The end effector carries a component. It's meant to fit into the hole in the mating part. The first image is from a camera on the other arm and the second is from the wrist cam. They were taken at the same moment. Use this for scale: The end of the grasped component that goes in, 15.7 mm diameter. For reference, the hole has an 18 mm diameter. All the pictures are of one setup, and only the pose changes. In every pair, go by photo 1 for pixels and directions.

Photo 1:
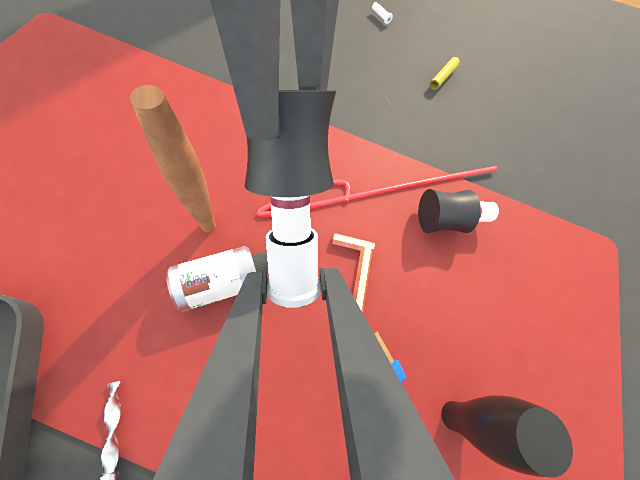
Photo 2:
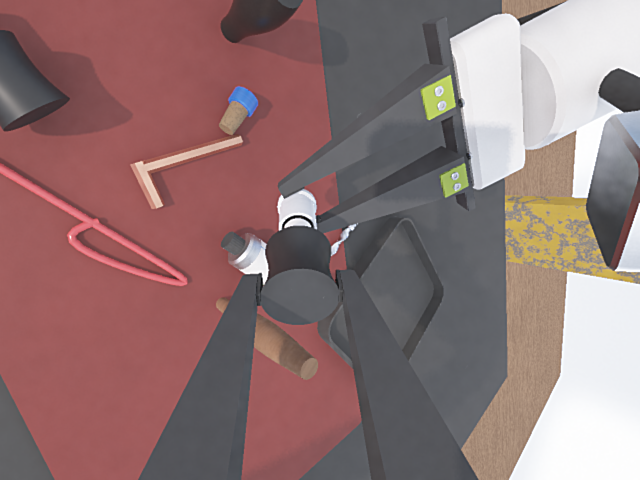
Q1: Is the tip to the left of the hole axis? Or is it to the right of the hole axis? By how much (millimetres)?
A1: 0.0 mm
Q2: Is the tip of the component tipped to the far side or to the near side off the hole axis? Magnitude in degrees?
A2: 0.0°
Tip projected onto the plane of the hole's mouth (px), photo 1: (291, 235)

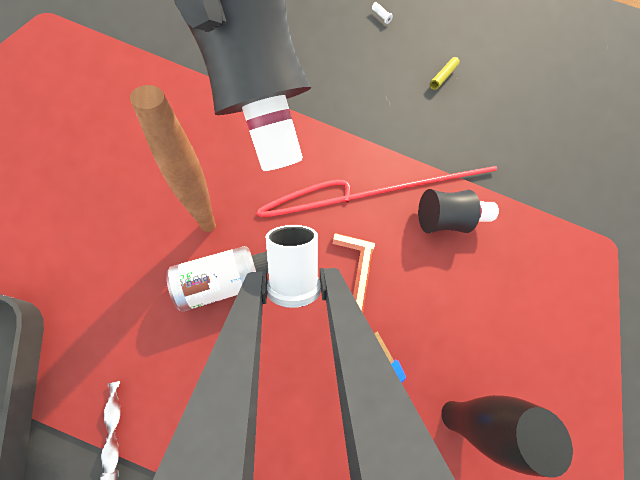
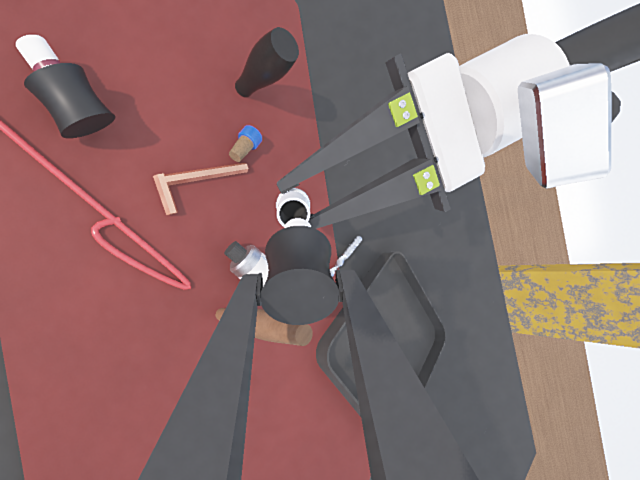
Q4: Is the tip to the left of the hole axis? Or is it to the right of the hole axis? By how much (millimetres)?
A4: 2.3 mm left
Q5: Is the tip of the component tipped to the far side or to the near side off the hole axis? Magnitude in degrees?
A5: 7.2° to the near side
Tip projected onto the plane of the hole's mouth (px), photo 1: (286, 237)

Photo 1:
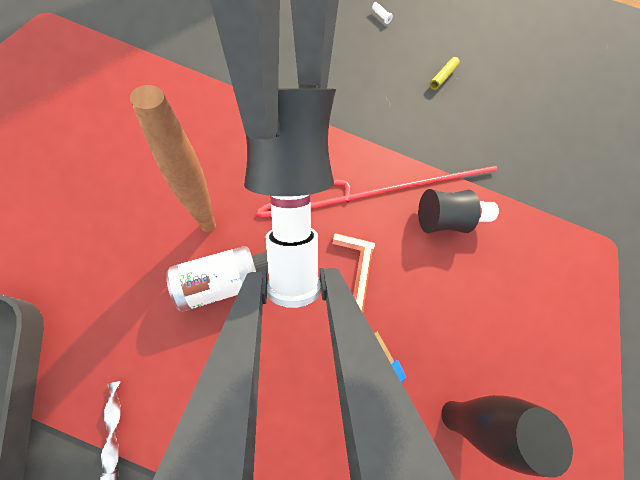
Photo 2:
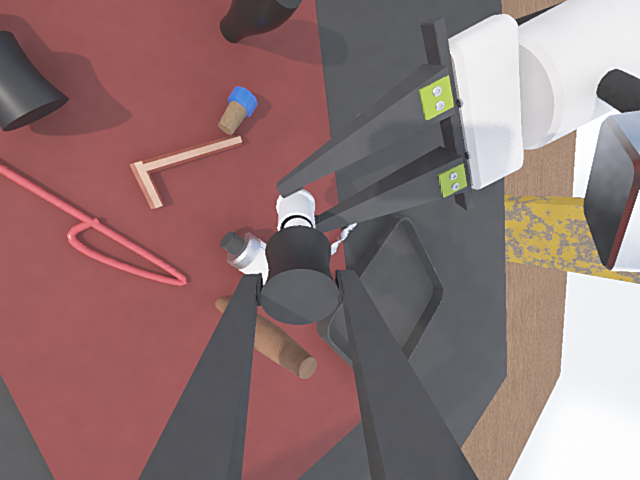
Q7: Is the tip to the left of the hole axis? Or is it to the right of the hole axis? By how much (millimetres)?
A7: 0.1 mm right
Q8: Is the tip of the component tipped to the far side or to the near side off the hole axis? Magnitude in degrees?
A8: 0.1° to the near side
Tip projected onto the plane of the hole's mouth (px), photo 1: (292, 236)

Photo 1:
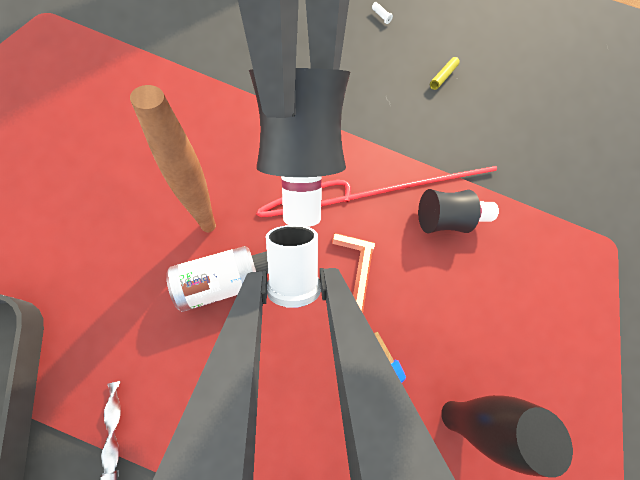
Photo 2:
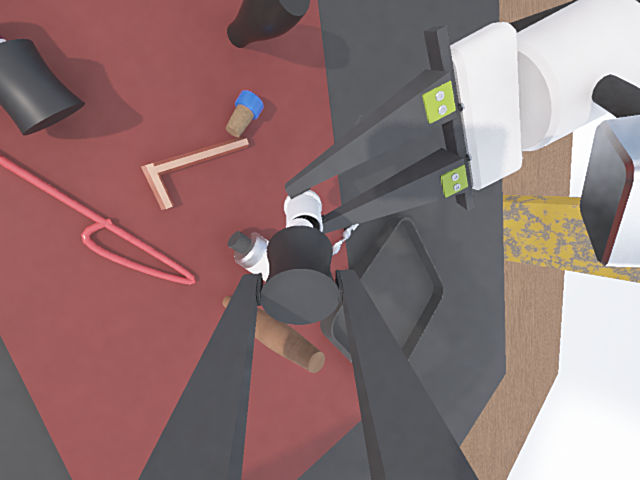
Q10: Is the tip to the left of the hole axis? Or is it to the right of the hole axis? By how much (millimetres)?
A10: 4.6 mm right
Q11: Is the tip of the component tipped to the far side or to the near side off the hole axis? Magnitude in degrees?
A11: 1.3° to the near side
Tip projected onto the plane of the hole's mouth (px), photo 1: (302, 233)
